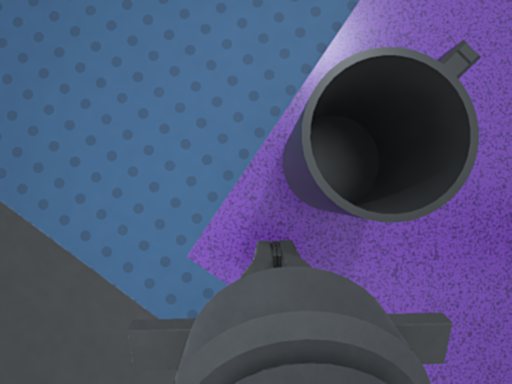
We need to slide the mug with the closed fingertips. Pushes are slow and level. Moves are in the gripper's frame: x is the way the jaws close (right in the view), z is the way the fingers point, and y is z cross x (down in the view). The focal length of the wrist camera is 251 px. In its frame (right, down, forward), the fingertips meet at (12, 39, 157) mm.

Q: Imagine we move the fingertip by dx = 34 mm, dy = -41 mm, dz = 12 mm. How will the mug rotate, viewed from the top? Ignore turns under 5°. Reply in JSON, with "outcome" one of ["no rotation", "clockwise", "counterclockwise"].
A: {"outcome": "no rotation"}

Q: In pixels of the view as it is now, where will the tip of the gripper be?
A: (326, 184)

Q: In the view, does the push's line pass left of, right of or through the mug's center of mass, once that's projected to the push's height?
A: Through it
